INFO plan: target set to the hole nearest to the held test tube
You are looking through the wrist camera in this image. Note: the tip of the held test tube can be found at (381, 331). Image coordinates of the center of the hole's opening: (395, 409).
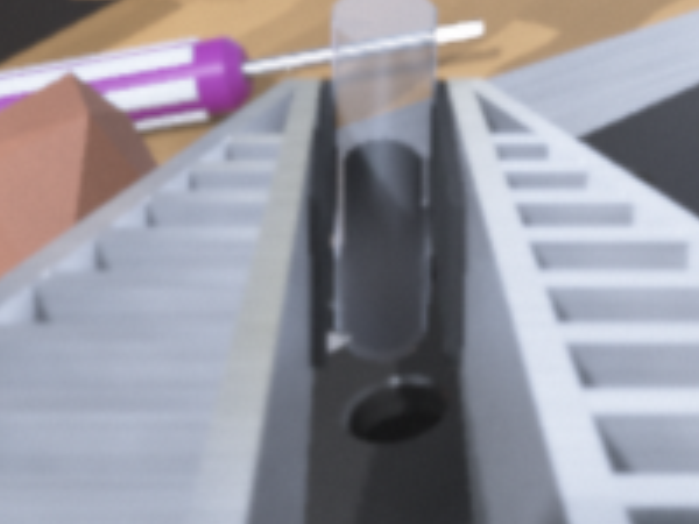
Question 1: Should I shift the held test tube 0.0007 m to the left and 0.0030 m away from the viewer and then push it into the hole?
Not yet. Tilt the held test tube's tail end 10° to the left and 15° away from the viewer, pivoting on its tip. Then make that move, and push it straight in.
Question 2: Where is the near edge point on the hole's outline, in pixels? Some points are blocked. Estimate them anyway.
(403, 437)
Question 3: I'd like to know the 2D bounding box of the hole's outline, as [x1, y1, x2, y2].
[346, 379, 444, 440]
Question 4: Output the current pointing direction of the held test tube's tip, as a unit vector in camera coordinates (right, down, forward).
[0.00, 0.77, 0.64]
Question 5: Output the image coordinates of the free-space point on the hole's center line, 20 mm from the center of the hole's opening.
(354, 250)
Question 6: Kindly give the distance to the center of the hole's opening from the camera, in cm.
16.4 cm
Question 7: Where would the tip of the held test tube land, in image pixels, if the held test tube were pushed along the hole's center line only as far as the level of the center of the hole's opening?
(405, 423)
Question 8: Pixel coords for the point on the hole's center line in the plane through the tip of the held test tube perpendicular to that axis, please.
(371, 318)
